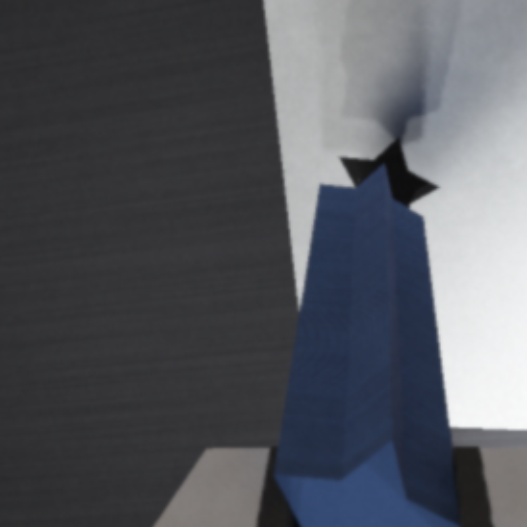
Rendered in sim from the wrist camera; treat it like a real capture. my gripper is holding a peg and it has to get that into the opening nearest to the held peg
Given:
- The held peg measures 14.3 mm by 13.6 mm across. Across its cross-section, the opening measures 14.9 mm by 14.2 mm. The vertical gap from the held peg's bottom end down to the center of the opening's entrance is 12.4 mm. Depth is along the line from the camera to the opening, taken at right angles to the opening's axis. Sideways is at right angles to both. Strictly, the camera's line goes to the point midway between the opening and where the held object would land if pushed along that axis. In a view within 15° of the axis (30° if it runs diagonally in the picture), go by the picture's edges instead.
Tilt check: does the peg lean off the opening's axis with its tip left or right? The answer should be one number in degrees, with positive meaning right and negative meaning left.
-7
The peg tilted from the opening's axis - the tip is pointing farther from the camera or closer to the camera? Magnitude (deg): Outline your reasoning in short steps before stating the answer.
Tip at [366, 216]
50 mm back along its center line: [363, 374]
If it were straight, that would be at [270, 425]
The difference has a component of 78.4 px closer to the camera
At about 8.74 px/mm, that's 78.4 / 8.74 = 9.0 mm
Its back end leans asin(9.0 / 50) = 10° that way, so its tip points farther from the camera
Answer: Farther, 10 degrees
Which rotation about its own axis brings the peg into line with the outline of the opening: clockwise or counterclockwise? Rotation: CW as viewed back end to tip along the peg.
Counterclockwise
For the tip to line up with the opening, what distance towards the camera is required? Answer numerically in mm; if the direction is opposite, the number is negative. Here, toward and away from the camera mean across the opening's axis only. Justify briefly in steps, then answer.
Tip at [366, 216], opening at [385, 187]
Gap along the axis ≈ 12.4 mm
Pushed straight in, it lands at [382, 180]
Its miss has a component of 4.9 px closer to the camera
Scale that way ≈ 6.58 px/mm
Offset = 4.9 / 6.58 = 0.7 mm
Answer: -0.7
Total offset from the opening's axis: 1.0 mm
